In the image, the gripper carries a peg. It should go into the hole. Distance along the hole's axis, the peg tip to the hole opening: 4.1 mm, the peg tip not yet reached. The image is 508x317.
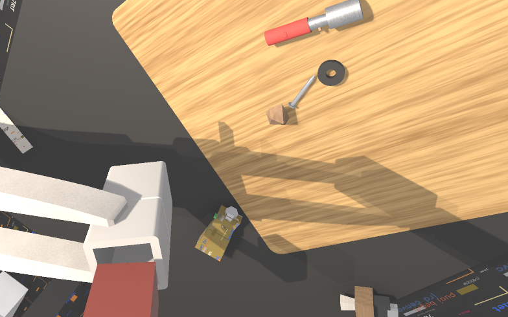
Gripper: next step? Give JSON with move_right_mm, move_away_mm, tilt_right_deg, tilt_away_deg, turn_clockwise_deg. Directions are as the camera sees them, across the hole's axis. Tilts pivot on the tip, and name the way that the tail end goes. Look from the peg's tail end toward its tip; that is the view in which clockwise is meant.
{"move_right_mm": -2.0, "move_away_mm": -3.3, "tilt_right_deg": 0, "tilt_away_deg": 1, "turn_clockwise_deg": -5}
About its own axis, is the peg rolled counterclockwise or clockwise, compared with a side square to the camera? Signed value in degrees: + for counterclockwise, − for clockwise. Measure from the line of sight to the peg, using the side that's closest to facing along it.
12
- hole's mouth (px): (126, 266)
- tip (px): (129, 282)
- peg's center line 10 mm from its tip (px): (125, 305)
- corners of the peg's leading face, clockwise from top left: (99, 263), (154, 261), (157, 299), (105, 301)
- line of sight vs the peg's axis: 50 degrees
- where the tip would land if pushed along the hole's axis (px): (130, 273)
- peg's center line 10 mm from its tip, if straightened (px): (125, 306)
